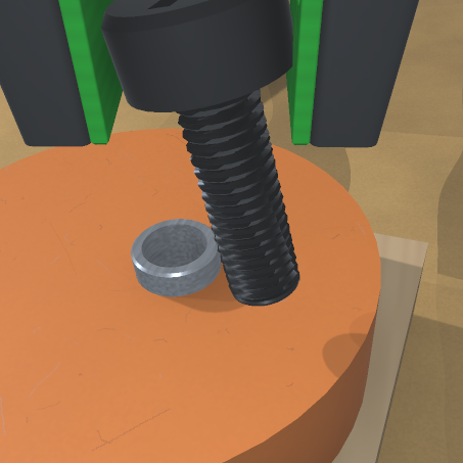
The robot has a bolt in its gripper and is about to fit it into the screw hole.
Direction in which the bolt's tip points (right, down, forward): [0.22, 0.75, 0.62]

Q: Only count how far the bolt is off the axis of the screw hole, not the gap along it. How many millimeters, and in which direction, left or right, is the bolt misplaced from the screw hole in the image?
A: 12.7 mm, right

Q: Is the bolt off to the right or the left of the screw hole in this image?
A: The right
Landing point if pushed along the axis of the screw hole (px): (266, 302)
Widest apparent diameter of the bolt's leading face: 69 px
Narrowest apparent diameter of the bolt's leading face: 41 px
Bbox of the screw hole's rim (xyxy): [141, 224, 207, 267]
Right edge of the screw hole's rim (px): (207, 240)

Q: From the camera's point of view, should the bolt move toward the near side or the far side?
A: Toward the far side.
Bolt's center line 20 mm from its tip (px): (231, 153)

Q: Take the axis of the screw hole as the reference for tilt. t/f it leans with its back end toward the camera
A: false
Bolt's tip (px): (265, 284)
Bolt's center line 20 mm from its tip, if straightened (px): (259, 160)
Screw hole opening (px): (174, 244)
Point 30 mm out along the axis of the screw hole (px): (138, 60)

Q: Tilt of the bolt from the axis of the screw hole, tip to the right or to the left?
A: Right

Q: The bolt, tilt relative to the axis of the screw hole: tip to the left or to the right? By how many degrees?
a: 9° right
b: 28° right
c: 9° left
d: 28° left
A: a
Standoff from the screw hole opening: 3.6 mm
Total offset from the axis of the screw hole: 19.8 mm
